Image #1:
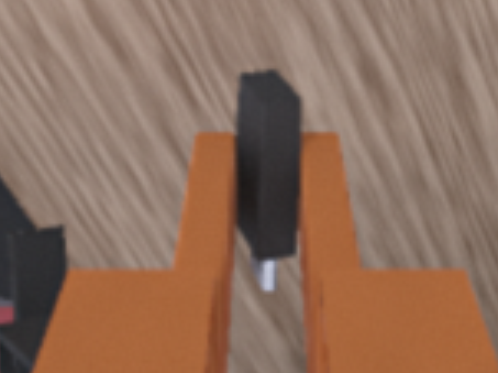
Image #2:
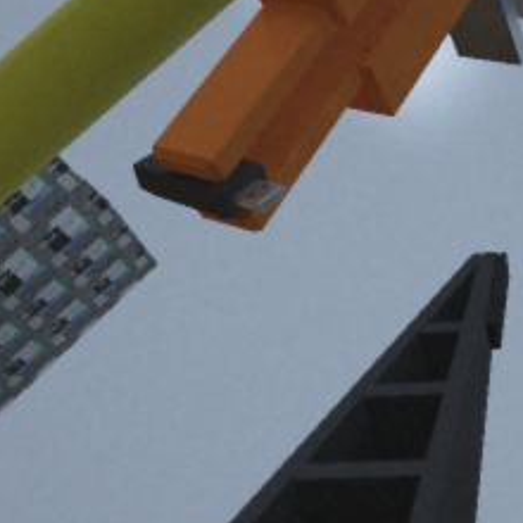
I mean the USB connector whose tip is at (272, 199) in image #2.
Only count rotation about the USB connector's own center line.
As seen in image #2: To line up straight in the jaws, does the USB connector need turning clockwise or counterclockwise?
counterclockwise

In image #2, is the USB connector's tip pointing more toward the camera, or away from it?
toward

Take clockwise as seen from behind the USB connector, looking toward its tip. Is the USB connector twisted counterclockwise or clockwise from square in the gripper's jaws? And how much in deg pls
counterclockwise, 20.2°

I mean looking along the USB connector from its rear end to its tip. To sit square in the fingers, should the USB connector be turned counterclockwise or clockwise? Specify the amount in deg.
clockwise, 20.2°

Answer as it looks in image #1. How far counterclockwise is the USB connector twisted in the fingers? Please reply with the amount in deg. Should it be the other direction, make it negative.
+20.2
